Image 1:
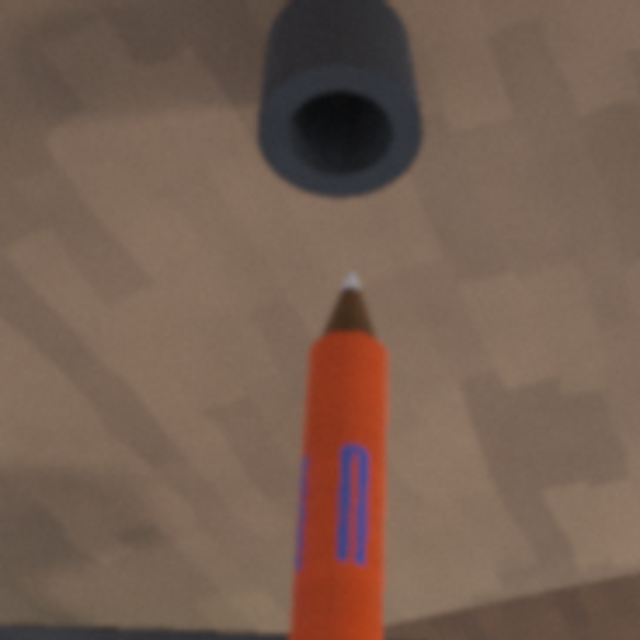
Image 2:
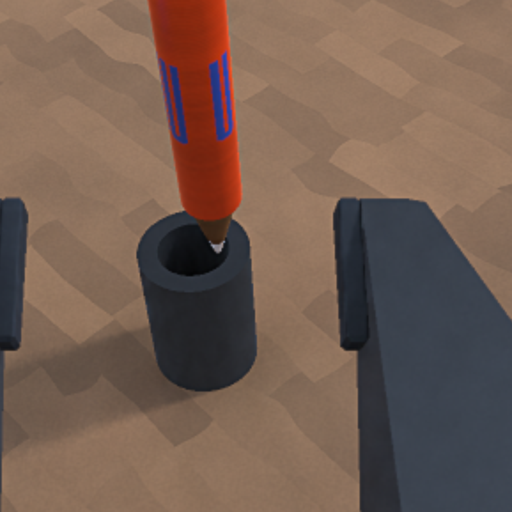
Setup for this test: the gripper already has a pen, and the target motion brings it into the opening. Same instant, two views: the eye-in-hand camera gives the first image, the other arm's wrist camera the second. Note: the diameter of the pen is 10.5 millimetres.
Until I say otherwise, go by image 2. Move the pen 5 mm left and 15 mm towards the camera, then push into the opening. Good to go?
Not yet. That move goes the wrong way. Swing the pen's tail end 8° away from the camera, pivoting on its leading end. Move the pen 5 mm left and 15 mm away from the camera. Then push it straight in.
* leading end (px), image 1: (351, 275)
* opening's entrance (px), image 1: (340, 134)
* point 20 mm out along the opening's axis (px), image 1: (341, 205)
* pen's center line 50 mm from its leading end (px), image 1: (338, 579)
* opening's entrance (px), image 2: (193, 249)
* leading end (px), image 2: (218, 250)
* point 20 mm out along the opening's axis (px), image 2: (183, 175)
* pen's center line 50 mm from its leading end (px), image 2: (192, 44)
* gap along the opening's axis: 15 mm
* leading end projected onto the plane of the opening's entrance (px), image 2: (223, 302)
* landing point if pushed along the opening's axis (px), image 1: (350, 220)
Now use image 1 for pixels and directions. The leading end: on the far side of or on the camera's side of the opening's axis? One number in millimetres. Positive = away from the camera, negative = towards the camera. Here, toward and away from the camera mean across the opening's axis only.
+16
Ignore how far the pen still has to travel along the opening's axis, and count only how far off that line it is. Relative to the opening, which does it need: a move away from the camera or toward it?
toward
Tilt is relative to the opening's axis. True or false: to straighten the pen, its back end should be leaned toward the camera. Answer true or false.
true
